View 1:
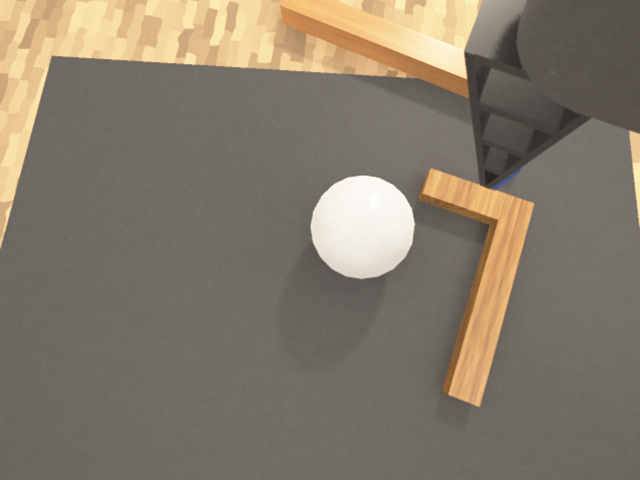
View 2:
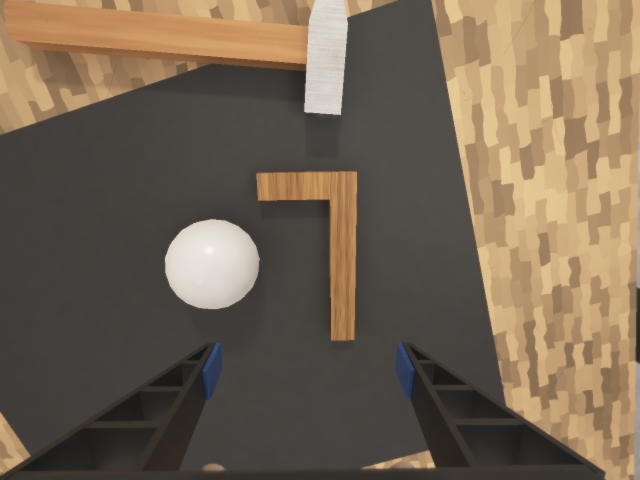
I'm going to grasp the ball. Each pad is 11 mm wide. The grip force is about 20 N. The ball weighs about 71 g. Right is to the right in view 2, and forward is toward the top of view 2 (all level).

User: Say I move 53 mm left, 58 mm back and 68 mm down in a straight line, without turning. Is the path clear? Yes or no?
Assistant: Yes
